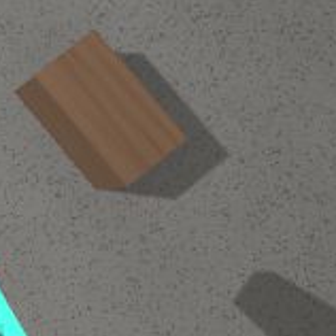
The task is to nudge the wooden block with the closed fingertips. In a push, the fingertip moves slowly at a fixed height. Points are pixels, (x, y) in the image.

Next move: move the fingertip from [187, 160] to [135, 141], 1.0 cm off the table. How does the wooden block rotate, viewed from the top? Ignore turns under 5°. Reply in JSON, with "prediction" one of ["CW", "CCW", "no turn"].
{"prediction": "no turn"}
